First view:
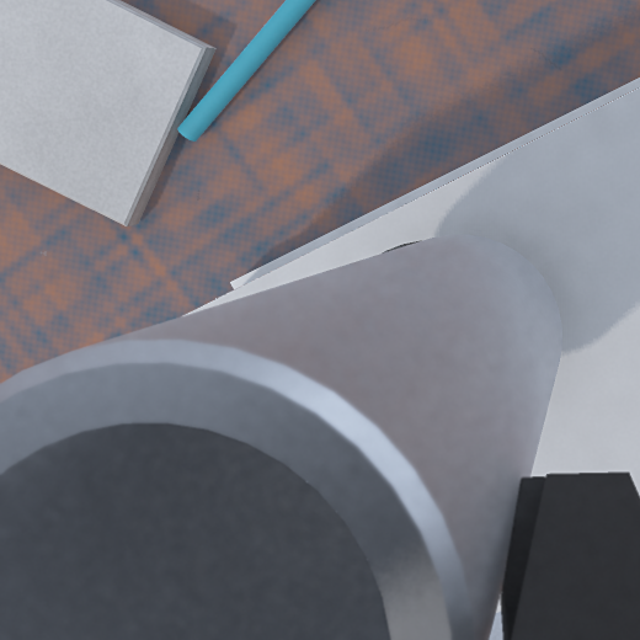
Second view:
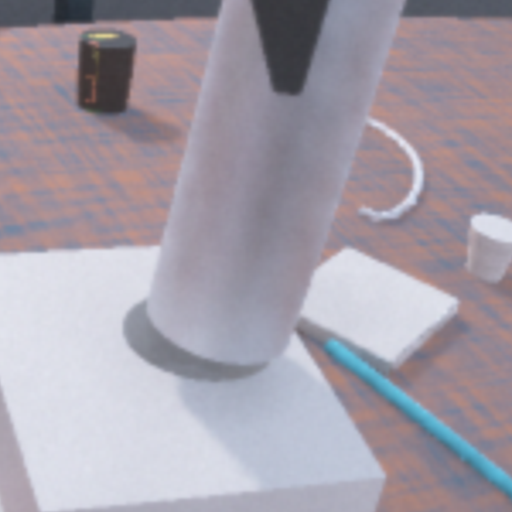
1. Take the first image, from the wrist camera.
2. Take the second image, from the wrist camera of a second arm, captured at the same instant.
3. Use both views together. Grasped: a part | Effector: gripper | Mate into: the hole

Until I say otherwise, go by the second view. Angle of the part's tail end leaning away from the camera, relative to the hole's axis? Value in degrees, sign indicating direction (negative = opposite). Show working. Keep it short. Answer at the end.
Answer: Tip at (219, 318)
50 mm back along its center line: (279, 118)
If it were straight, that would be at (255, 112)
The difference has a component of 0.5 px closer to the camera
At about 1.89 px/mm, that's 0.5 / 1.89 = 0.3 mm
Its tail end leans asin(0.3 / 50) = 0° that way
Final answer: 0

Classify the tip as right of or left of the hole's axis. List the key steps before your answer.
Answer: Tip at (219, 318), hole at (199, 334)
Gap along the axis ≈ 9.4 mm
Pushed straight in, it lands at (212, 352)
Its miss has a component of 16.1 px right
Scale that way ≈ 4.37 px/mm
Offset = 16.1 / 4.37 = 3.7 mm
Final answer: right

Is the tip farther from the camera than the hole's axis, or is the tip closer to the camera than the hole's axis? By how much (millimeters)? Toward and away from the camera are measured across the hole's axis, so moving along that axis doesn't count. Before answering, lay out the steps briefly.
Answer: The second view: tip at (219, 318), hole at (199, 334)
The first view: tip at (459, 336), hole at (434, 342)
Let g be the gap along the axis, d the offset away from the second view's camera, and s the offset to the right in the second view
s ≈ 3.7 mm
In the second view it looks 4.4 mm out along the axis: 0.83 g + 0.55 d = 4.4
In the first view it looks 2.8 mm across the axis (right is positive): -0.79 d - 0.61 s = 2.8
Solving: g = 9.5 mm, d = -6.4 mm
Final answer: closer, 6.4 mm

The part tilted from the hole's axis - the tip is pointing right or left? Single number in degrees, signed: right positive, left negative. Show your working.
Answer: Tip at (219, 318)
50 mm back along its center line: (279, 118)
If it were straight, that would be at (255, 112)
The difference has a component of 24.8 px right
At about 5.0 px/mm, that's 24.8 / 5.0 = 5.0 mm
Its tail end leans asin(5.0 / 50) = 6° that way, so its tip points left
Final answer: -6
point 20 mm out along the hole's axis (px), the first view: (406, 382)
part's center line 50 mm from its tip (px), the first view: (372, 429)
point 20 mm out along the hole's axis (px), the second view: (212, 260)
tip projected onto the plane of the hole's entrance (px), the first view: (469, 321)

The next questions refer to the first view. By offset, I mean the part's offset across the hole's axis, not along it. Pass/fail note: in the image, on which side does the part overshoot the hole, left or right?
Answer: Right

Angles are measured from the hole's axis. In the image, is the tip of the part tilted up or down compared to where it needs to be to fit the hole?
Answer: down

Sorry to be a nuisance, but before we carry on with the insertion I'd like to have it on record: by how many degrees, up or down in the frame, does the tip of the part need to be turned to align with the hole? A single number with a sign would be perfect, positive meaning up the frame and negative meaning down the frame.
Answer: +6°
